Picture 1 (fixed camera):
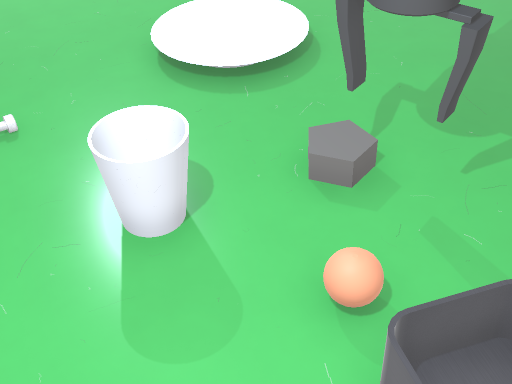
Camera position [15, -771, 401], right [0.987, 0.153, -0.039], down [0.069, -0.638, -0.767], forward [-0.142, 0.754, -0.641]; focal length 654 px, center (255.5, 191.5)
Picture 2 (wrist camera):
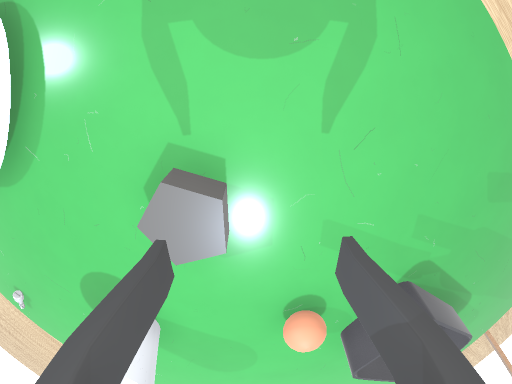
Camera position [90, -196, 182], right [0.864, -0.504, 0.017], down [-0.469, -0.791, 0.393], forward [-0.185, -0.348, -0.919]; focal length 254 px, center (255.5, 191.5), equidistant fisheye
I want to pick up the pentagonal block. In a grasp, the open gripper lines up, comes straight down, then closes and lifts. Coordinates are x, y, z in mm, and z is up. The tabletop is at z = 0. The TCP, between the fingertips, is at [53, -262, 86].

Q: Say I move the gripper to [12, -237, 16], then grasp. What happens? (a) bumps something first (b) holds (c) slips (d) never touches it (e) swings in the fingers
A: b
